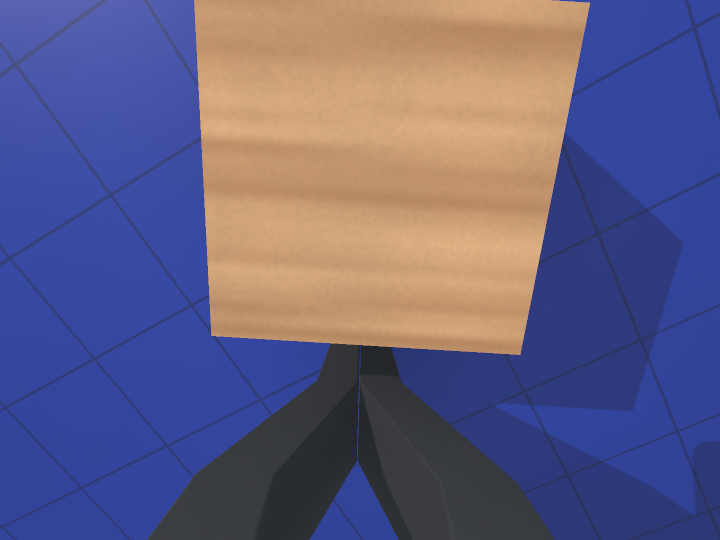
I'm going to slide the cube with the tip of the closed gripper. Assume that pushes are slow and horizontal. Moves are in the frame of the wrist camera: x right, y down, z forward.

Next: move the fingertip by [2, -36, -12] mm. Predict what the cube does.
It slides along with almost no turn.

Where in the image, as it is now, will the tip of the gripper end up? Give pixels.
[368, 232]

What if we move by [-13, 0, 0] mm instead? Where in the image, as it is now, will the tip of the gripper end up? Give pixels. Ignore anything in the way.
[309, 371]
